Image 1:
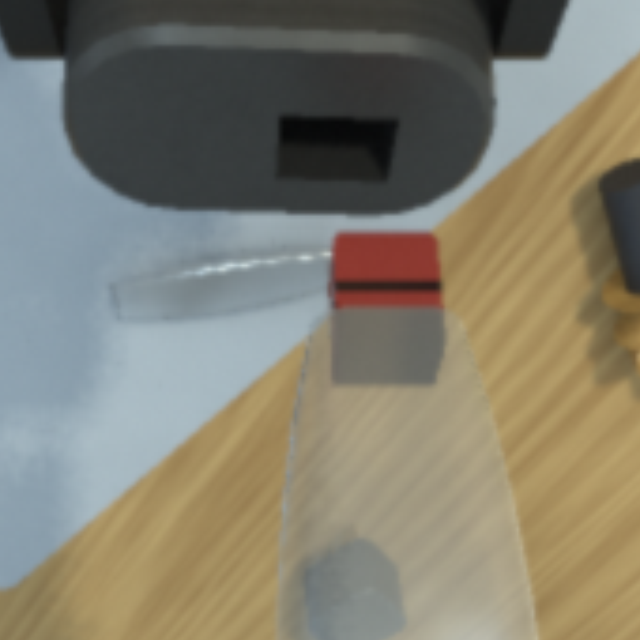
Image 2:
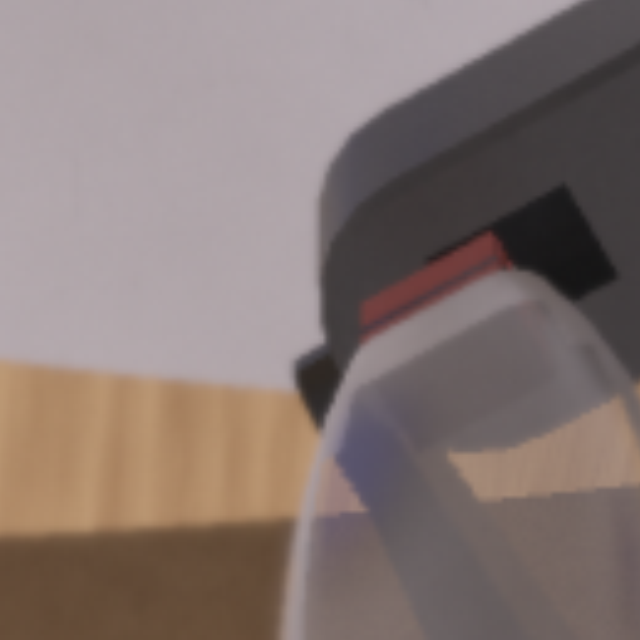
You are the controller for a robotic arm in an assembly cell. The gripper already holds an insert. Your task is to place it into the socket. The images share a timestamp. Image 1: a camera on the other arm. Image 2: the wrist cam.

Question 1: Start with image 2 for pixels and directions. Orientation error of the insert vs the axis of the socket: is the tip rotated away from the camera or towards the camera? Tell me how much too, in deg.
Towards, 1.2°
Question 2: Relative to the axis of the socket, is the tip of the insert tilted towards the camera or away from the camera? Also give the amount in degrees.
Towards, 1.2°
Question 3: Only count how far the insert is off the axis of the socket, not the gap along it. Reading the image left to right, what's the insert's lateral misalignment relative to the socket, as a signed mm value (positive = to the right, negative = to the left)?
-4 mm
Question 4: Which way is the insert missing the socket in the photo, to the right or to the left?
It's missing it to the left.
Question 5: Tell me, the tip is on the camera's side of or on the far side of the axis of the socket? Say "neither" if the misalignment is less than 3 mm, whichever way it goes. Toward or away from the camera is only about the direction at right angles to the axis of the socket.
neither
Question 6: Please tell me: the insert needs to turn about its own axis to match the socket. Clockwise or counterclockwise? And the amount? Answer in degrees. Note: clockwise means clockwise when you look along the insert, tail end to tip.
Clockwise, 1.2°
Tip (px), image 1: (380, 253)
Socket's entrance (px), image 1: (335, 150)
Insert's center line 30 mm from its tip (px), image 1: (404, 620)
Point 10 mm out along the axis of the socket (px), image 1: (338, 260)
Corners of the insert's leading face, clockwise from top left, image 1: (338, 231), (430, 231), (420, 273), (333, 273)
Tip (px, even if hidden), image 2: (450, 302)
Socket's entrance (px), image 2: (522, 268)
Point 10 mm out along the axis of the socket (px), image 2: (539, 328)
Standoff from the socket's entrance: 7 mm
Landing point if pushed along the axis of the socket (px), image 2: (442, 261)
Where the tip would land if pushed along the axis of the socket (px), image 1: (377, 176)
